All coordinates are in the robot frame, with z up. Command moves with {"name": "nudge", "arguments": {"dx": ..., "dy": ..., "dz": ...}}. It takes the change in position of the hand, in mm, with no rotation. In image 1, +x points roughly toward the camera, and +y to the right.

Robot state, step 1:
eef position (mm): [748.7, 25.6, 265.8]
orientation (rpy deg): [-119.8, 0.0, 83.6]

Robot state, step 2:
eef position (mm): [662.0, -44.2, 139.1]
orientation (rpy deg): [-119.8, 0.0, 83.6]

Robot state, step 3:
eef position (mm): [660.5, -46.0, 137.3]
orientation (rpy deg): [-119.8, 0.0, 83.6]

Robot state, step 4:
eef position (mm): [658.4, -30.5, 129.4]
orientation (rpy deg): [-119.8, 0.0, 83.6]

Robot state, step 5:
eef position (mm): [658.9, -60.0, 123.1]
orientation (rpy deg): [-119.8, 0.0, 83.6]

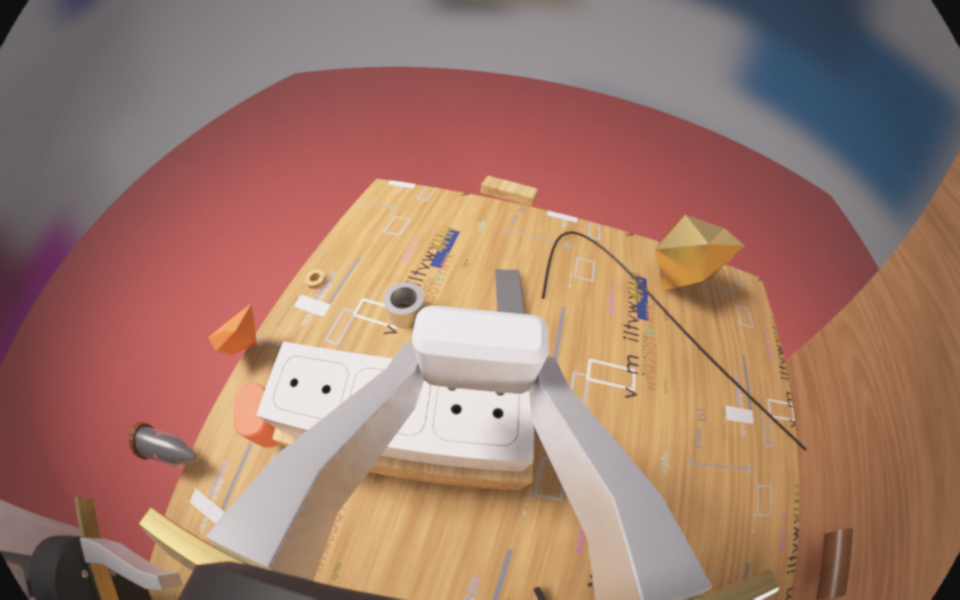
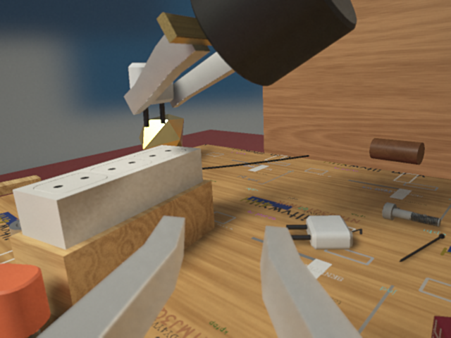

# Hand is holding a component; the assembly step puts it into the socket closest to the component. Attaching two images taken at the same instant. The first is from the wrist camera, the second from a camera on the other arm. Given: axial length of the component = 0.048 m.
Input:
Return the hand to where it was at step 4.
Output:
{"name": "nudge", "arguments": {"dx": -0.5, "dy": 29.5, "dz": 6.3}}
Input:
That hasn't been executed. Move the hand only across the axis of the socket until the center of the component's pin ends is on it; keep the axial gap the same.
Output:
{"name": "nudge", "arguments": {"dx": 1.5, "dy": 1.3, "dz": 0.0}}
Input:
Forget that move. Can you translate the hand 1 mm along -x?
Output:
{"name": "nudge", "arguments": {"dx": -1.0, "dy": 0.0, "dz": 0.0}}
